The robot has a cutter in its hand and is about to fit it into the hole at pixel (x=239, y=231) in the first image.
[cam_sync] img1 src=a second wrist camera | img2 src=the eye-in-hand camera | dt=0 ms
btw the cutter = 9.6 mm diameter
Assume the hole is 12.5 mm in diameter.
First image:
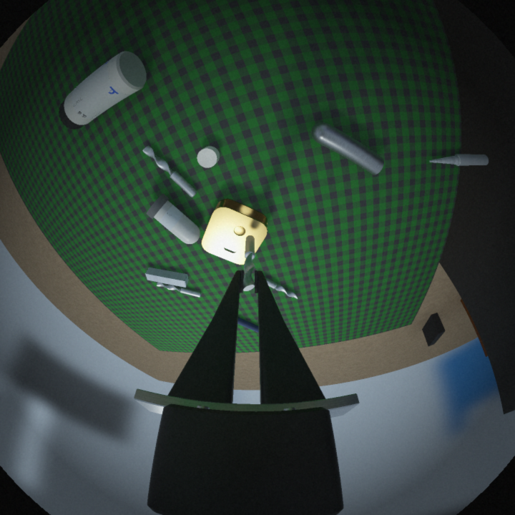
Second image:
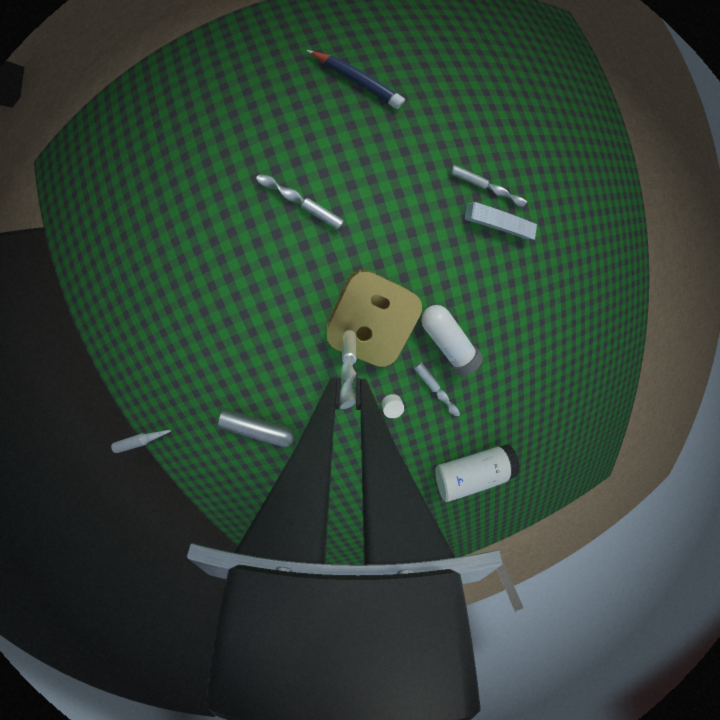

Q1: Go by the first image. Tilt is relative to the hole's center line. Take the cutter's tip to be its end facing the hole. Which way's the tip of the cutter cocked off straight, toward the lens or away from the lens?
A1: Away
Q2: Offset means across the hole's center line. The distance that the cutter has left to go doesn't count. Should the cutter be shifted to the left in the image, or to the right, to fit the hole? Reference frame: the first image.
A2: It should be shifted to the left.
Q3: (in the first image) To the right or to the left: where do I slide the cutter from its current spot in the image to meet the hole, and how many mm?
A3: To the left, 12.8 mm
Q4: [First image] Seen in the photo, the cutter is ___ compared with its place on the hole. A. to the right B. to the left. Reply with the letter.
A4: A
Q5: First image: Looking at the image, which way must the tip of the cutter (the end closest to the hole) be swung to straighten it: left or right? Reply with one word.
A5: right
